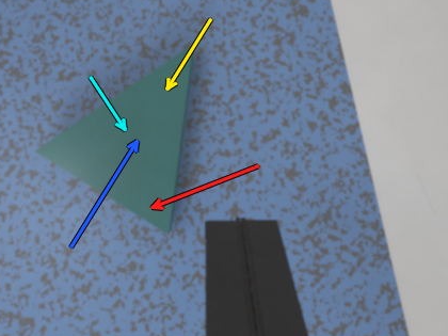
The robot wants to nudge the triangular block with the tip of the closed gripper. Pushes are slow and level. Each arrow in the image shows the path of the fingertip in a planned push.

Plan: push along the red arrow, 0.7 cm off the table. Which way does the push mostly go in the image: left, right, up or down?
left

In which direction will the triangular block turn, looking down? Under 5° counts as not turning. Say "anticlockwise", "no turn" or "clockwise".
clockwise
